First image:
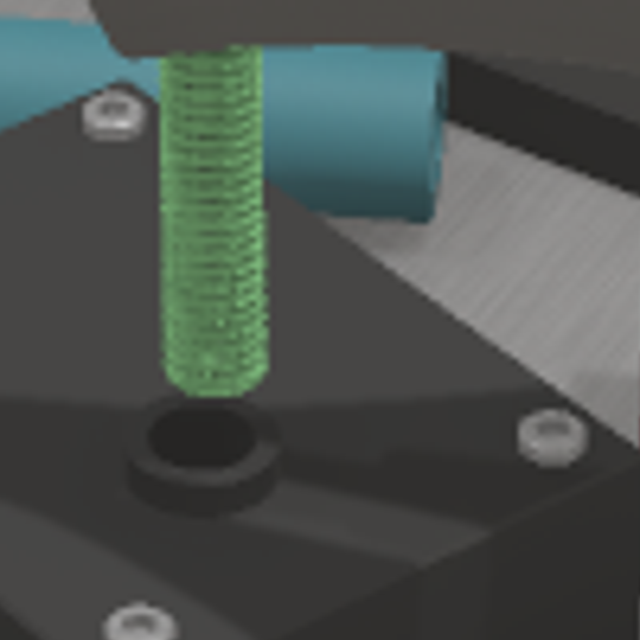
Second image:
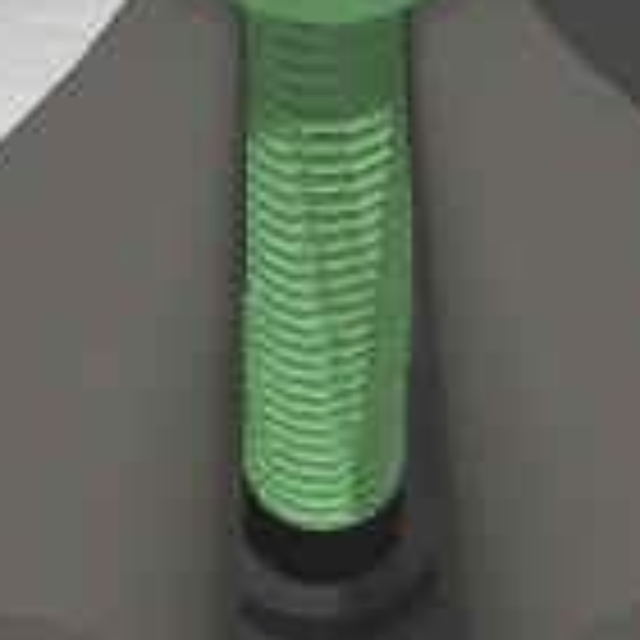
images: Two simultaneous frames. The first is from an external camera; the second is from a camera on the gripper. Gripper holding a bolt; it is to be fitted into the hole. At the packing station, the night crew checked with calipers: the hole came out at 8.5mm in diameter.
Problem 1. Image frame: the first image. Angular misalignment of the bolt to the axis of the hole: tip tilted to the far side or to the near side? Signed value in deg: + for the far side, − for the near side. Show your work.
Tip at (215, 370)
20 mm back along its center line: (211, 153)
If it were straight, that would be at (215, 155)
The difference has a component of 2.1 px to the far side
At about 7.49 px/mm, that's 2.1 / 7.49 = 0.3 mm
Its top leans asin(0.3 / 20) = 1° that way, so its tip points to the near side
Final answer: -1

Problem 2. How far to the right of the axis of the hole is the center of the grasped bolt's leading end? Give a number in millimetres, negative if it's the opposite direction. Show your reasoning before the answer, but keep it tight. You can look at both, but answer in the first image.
Tip at (215, 370), hole at (201, 438)
Gap along the axis ≈ 6.6 mm
Pushed straight in, it lands at (214, 439)
Its miss has a component of 12.9 px right
Scale that way ≈ 12.92 px/mm
Offset = 12.9 / 12.92 = 1.0 mm
Final answer: 1.0
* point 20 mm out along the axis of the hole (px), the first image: (202, 226)
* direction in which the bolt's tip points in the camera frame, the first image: [0.05, 0.84, 0.53]
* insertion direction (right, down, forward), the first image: [0.03, 0.84, 0.55]
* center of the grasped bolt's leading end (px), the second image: (323, 464)
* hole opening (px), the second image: (322, 510)
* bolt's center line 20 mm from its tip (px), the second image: (324, 236)
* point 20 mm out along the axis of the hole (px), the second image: (318, 303)
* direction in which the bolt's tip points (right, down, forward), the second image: [0.01, 0.58, 0.81]
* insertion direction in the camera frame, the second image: [0.02, 0.57, 0.82]
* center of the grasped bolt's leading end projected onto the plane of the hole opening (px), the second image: (324, 528)

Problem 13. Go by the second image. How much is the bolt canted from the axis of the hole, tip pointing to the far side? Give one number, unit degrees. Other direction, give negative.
-1
